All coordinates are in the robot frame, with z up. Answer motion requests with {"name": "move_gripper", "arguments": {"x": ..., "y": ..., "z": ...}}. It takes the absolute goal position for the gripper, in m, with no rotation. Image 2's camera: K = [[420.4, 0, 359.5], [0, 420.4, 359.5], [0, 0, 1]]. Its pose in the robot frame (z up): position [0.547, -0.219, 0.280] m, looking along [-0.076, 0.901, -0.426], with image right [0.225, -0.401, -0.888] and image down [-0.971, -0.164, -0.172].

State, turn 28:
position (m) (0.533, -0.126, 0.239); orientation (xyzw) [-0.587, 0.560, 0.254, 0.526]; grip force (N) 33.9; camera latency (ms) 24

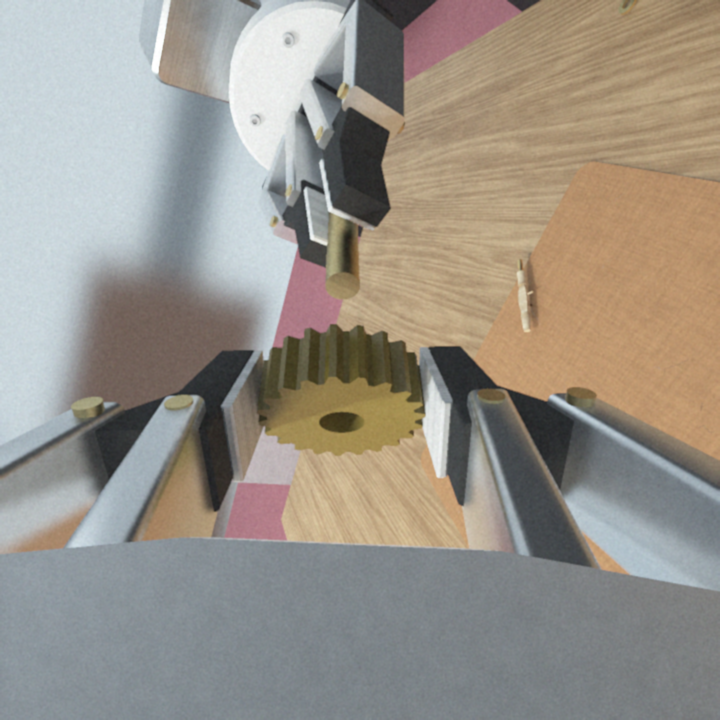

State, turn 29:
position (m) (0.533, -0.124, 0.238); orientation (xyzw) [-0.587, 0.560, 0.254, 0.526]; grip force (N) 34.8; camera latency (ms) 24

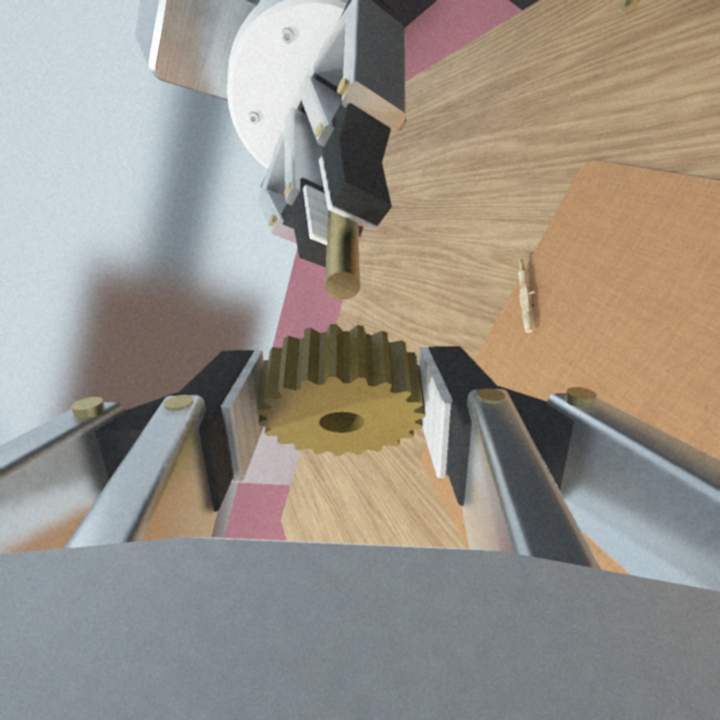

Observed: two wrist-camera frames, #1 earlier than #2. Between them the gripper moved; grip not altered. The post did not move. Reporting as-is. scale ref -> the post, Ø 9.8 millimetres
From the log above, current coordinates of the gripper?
(0.533, -0.124, 0.238)

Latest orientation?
[-0.587, 0.560, 0.254, 0.526]

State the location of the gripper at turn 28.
(0.533, -0.126, 0.239)
